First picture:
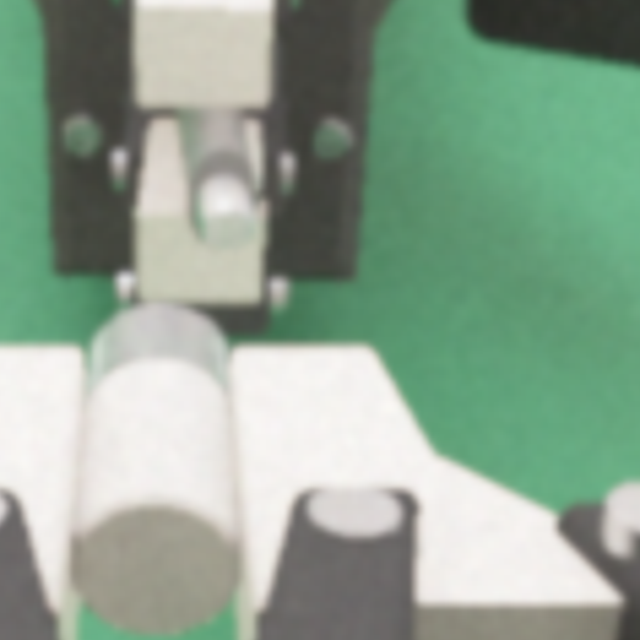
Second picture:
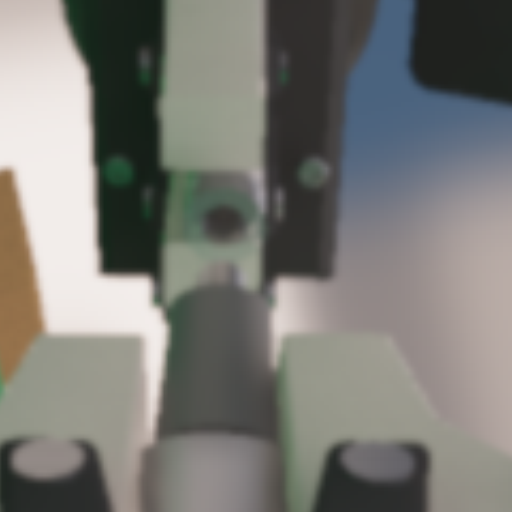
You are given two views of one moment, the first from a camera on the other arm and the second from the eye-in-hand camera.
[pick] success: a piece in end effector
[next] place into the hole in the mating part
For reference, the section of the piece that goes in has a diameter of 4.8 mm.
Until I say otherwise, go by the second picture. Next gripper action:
Swing the piece's back end 2° toward the camera, pivoting on its tip. Move the piece 5.5 mm away from the camera. Then push it straight in.
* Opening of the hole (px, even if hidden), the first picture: (159, 367)
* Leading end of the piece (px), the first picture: (228, 231)
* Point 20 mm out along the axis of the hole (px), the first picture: (162, 250)
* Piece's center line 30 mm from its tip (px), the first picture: (208, 116)
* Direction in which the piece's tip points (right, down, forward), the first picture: [0.03, 0.50, -0.86]
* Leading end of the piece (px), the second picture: (221, 278)
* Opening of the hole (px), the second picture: (224, 226)
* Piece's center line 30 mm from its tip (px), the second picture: (214, 470)
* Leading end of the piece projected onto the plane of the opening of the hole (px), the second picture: (223, 183)
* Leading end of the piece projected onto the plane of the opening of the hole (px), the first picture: (238, 370)
